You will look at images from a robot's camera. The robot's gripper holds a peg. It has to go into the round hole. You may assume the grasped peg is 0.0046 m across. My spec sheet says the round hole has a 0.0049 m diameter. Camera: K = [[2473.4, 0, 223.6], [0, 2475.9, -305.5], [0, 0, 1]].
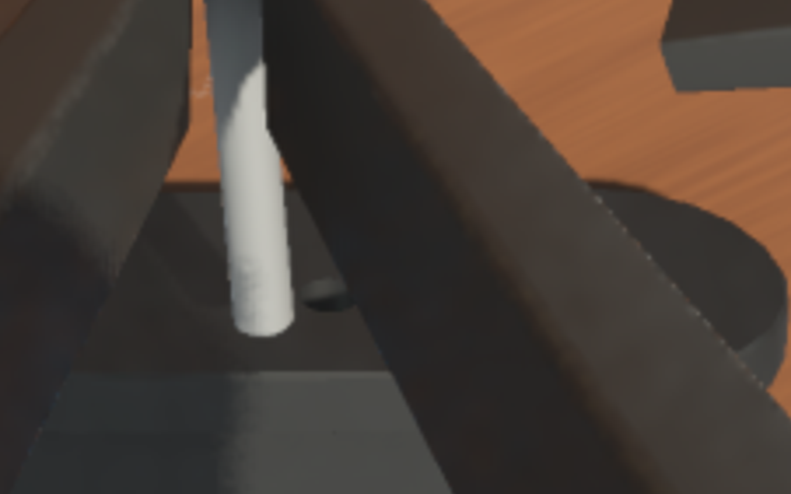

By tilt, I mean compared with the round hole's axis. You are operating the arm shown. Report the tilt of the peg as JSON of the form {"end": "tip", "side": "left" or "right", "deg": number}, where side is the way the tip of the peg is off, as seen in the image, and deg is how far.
{"end": "tip", "side": "right", "deg": 4}
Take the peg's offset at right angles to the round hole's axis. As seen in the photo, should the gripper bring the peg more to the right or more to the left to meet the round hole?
It should bring it more to the right.
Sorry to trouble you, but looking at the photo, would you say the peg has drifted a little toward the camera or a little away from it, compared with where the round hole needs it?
toward
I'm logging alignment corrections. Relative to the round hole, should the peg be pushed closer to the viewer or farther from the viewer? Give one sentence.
It should be pushed farther from the viewer.
